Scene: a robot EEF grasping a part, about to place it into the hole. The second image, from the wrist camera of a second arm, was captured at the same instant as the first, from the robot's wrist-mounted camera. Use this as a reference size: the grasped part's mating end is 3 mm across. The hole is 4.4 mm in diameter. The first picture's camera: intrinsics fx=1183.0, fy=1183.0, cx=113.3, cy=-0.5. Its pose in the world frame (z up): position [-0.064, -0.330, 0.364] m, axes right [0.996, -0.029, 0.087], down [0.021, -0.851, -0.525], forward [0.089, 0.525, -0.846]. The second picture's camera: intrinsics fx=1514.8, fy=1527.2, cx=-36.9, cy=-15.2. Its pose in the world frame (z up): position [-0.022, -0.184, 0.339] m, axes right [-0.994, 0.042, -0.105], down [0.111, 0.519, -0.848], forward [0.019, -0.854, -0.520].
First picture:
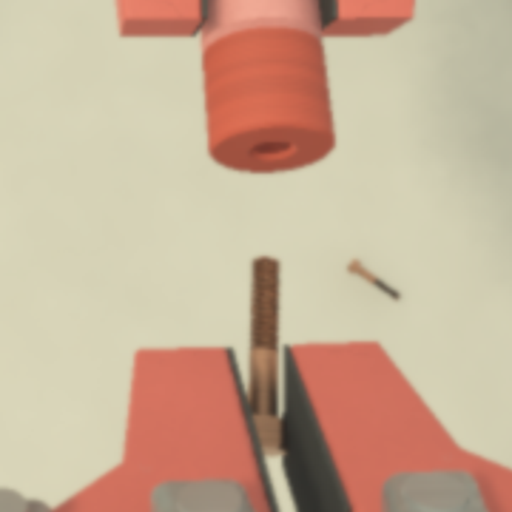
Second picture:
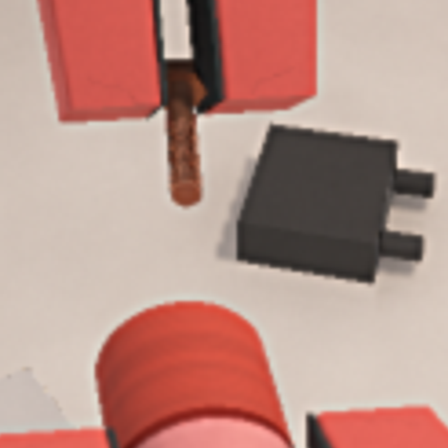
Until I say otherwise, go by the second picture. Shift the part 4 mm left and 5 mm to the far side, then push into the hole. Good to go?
No. Swing the part's back end 7° left, pivoting on its tip. Then make that move, and guide it straight in.
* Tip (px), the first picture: (266,261)
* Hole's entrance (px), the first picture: (272,151)
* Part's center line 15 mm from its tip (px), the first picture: (262,413)
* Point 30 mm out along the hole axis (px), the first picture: (299,431)
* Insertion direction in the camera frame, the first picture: [-0.03, -0.87, 0.50]
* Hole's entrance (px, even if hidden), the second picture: (179,364)
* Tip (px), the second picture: (186,195)
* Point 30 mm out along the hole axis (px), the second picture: (131,152)
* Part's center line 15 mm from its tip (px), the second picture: (179,96)
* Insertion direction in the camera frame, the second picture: [0.04, 0.49, -0.87]
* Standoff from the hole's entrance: 15 mm
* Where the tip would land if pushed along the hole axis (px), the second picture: (216,304)
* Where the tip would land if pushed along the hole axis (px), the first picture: (254,129)
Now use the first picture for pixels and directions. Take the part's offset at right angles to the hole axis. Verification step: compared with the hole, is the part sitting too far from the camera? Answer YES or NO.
NO
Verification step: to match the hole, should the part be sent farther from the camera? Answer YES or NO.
YES
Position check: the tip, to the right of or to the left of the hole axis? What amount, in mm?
Left, 2 mm
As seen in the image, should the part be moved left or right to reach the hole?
Right
